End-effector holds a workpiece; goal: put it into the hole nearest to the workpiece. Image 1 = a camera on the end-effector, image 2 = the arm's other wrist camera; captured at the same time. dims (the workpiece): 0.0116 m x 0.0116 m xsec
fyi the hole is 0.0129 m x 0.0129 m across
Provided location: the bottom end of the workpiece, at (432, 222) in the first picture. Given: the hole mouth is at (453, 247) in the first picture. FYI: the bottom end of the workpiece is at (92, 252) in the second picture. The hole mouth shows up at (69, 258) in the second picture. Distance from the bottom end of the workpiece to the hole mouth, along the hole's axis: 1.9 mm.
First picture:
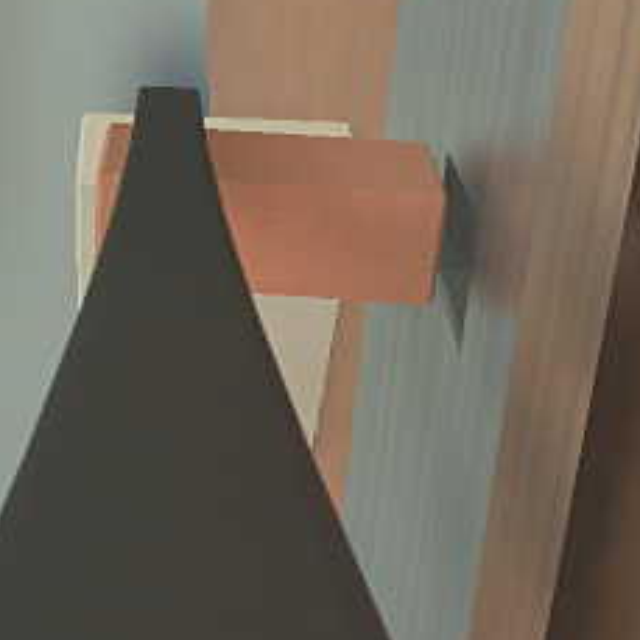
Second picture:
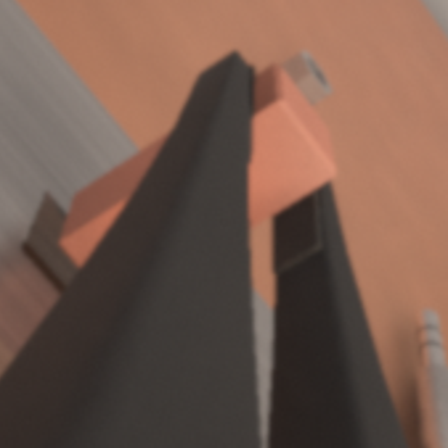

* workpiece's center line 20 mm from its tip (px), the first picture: (225, 208)
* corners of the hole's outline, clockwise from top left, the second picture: (48, 194), (110, 266), (92, 326), (23, 248)
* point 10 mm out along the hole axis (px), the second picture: (133, 217)
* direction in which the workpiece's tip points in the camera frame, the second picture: [-0.81, 0.55, 0.19]
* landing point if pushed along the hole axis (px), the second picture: (80, 260)
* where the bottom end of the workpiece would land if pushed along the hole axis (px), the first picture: (452, 222)
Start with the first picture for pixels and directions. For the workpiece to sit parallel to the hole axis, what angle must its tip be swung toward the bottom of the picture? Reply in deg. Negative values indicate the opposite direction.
-2
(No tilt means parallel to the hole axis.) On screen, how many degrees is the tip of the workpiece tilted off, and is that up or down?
2°, down
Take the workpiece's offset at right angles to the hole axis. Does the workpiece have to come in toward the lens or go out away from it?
in
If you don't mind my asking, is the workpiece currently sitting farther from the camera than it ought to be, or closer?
farther
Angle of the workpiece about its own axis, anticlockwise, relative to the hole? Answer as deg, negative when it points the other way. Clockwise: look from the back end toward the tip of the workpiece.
2
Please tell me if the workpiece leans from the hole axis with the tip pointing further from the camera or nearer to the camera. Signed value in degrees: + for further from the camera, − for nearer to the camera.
-1
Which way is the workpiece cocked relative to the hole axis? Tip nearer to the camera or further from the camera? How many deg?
nearer, 1 degree
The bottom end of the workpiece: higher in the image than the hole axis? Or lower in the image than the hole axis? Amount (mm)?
higher, 2.3 mm
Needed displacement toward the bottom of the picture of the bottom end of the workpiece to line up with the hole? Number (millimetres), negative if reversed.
2.3
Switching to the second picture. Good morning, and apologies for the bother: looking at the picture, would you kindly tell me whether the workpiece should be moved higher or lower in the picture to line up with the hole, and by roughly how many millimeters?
Higher, by 0.9 mm
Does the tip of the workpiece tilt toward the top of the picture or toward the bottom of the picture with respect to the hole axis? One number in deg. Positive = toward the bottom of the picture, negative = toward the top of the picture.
0
